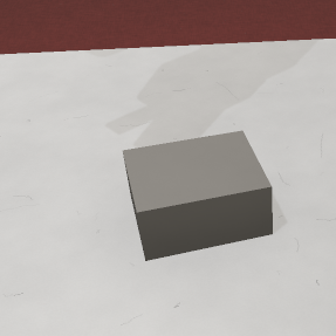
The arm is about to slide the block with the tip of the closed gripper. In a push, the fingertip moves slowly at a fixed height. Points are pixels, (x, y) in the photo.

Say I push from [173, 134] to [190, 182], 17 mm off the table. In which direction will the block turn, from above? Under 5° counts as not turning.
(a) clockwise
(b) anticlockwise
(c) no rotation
c
